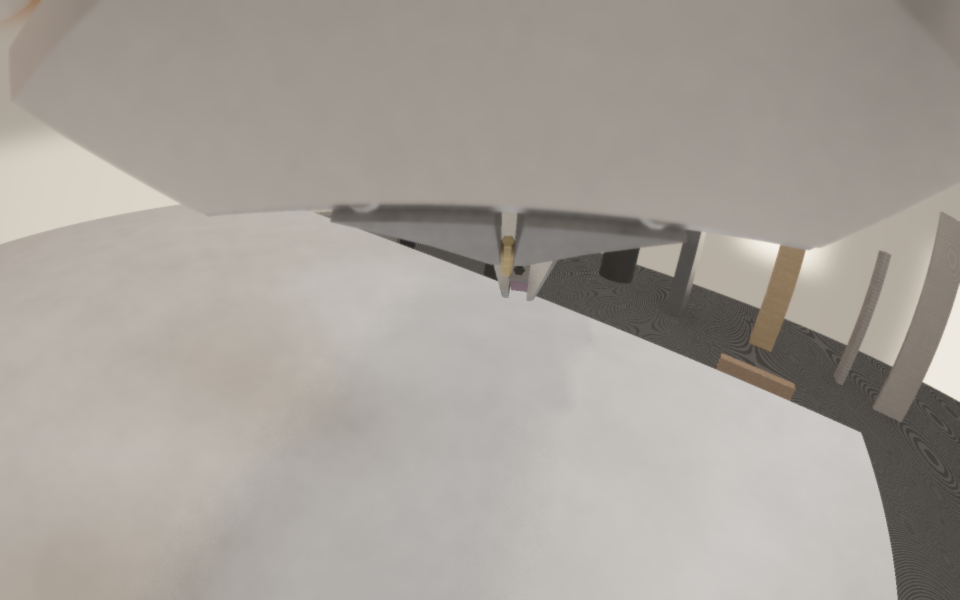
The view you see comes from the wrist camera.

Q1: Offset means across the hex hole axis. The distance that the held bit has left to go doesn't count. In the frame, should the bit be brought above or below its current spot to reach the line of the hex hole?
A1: Above

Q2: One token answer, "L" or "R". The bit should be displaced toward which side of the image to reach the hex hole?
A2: R

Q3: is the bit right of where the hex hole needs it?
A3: no

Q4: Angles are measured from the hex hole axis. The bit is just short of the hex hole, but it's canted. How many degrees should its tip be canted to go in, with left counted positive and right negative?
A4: -4°

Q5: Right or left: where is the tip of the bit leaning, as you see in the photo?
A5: left

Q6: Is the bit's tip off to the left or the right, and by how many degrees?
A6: The left, 4°
